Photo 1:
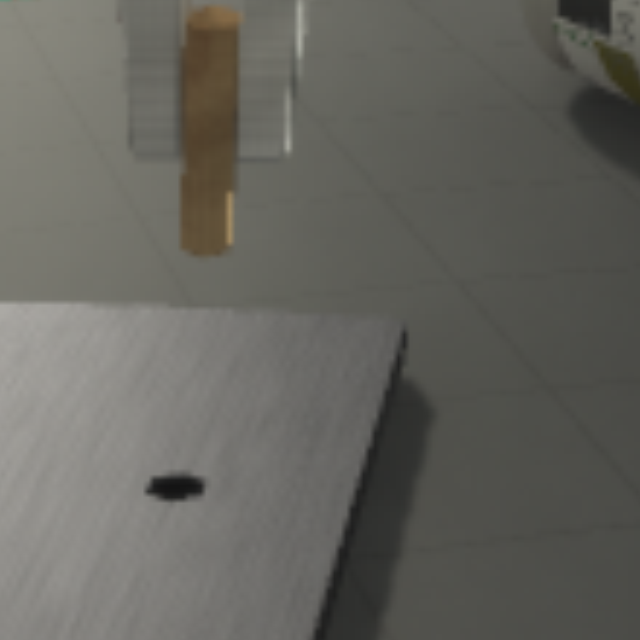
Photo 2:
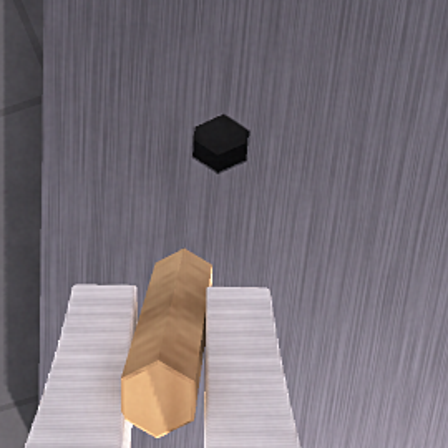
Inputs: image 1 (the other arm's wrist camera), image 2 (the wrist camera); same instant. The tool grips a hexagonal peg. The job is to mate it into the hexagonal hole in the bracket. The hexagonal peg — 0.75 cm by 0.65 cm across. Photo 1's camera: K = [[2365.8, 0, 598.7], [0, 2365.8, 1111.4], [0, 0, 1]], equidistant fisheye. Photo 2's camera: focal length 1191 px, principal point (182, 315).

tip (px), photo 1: (206, 245)
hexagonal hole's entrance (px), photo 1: (176, 487)
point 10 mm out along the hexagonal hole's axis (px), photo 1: (174, 422)
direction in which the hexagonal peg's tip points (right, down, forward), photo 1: [-0.12, 0.62, 0.78]
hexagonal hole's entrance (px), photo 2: (220, 144)
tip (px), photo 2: (183, 278)
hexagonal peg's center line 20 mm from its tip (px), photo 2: (170, 341)
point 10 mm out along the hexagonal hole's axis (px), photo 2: (221, 172)
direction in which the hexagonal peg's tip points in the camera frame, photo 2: [0.07, -0.34, 0.94]
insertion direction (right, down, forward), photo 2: [0.02, -0.50, 0.87]
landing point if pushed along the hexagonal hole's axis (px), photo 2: (189, 160)
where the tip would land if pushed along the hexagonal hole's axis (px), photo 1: (209, 480)
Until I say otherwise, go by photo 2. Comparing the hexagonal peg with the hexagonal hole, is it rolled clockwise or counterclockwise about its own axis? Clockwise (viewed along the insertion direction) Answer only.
counterclockwise
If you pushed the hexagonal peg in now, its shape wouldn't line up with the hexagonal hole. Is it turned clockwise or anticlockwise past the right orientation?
It's turned anticlockwise past it.
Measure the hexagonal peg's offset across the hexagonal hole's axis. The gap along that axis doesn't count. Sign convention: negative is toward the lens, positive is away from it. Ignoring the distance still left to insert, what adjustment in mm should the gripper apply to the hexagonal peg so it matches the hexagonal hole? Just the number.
-2.4
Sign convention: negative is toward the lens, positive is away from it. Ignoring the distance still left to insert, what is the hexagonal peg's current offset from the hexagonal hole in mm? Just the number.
2.4
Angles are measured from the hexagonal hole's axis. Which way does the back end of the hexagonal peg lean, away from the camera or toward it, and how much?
Toward the camera, 9.8 degrees.
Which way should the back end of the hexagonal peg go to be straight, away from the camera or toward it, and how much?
Away from the camera, 9.8 degrees.
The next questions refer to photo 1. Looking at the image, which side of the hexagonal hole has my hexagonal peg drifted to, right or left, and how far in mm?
Right, 4.7 mm
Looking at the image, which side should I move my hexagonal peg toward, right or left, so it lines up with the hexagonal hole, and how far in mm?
Left, 4.7 mm
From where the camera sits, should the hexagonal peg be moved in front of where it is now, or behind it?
in front
